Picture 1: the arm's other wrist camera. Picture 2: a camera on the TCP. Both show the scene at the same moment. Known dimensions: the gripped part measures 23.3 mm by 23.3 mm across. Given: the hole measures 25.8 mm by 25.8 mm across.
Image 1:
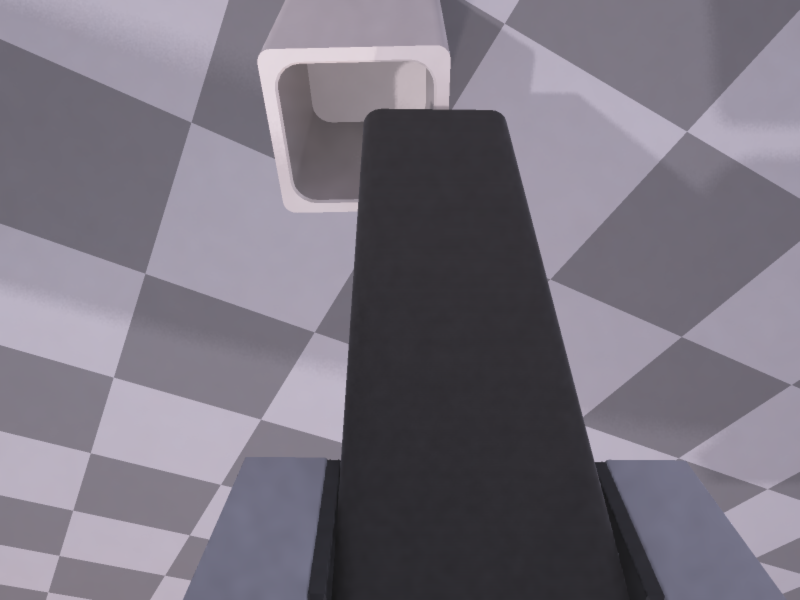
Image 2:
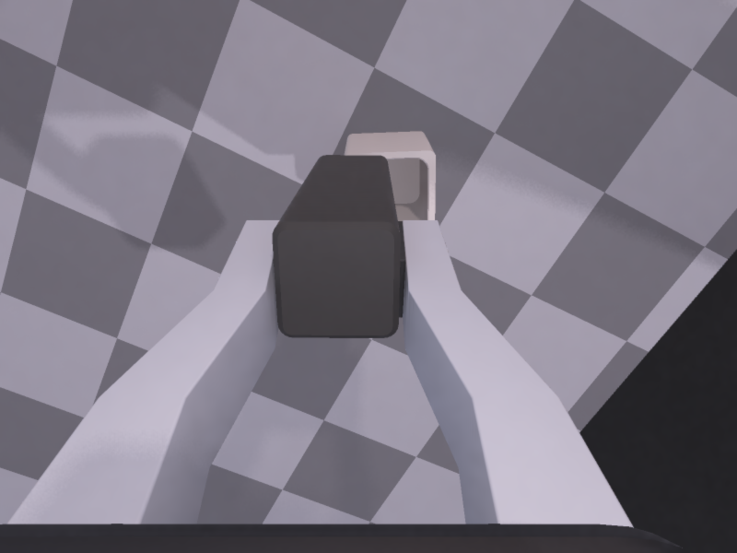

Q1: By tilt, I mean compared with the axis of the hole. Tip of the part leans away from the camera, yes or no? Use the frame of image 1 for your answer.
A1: No
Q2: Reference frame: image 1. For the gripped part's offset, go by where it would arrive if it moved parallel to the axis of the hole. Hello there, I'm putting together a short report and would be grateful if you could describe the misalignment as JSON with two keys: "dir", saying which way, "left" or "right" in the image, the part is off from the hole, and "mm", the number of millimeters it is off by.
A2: {"dir": "right", "mm": 12.6}
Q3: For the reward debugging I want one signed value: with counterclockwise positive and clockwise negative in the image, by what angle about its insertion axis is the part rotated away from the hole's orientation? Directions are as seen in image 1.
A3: -2°
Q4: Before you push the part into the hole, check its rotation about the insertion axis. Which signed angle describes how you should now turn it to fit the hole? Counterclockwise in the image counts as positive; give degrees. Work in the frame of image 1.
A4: +2°
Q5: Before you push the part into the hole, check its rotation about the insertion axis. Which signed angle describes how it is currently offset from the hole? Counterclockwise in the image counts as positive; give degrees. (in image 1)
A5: -2°
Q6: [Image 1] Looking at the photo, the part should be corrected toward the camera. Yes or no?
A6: Yes
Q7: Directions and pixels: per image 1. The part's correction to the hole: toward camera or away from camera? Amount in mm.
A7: Toward camera, 3.7 mm.
